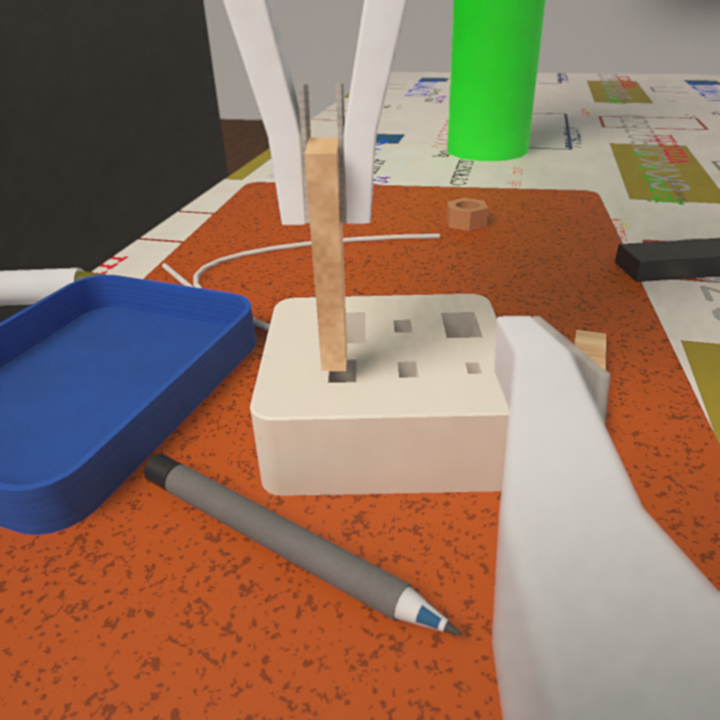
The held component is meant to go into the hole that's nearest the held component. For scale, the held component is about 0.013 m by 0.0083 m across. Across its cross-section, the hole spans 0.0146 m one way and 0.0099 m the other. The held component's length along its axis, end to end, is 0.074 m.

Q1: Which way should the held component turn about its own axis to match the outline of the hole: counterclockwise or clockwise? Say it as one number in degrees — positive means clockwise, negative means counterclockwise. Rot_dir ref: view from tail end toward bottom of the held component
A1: -2
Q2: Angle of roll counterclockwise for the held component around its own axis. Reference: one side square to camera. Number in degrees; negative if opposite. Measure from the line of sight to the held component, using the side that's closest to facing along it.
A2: -5
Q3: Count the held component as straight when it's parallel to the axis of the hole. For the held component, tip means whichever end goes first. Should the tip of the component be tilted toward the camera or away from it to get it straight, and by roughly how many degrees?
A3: Toward the camera, 5°
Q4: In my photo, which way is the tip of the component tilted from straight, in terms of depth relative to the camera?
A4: Away from the camera
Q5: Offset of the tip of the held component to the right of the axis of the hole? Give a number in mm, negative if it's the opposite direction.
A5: -2.5
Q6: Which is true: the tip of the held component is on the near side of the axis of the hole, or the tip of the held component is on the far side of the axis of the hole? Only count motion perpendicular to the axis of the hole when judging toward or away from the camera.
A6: Near side
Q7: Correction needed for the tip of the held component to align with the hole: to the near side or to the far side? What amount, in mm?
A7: Far side, 2.1 mm
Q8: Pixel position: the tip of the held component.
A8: [334, 359]
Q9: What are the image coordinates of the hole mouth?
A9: [342, 371]
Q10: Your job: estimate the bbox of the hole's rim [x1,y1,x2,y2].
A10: [327, 359, 356, 383]
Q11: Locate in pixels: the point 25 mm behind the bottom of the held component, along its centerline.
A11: [331, 297]
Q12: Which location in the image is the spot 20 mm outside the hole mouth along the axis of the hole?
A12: [340, 321]
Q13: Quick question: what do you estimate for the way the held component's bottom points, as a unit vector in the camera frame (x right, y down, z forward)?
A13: [0.02, 0.79, 0.62]
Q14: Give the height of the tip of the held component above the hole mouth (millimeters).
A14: 6.5 mm
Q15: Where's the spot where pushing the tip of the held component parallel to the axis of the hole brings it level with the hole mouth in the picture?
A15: [335, 374]
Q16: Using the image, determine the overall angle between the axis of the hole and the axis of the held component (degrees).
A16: 5°
